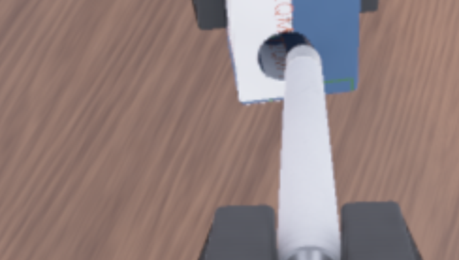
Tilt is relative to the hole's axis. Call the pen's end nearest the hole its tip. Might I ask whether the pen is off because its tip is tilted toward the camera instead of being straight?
No
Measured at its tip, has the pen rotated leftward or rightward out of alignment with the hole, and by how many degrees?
Rightward, 5°
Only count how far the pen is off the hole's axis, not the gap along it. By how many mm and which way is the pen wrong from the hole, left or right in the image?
4.5 mm right
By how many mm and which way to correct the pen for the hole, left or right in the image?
4.5 mm left
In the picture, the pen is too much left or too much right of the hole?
Too much right
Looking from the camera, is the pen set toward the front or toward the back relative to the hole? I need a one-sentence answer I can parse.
It is set toward the back.
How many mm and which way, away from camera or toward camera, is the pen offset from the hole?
2.4 mm away from the camera.
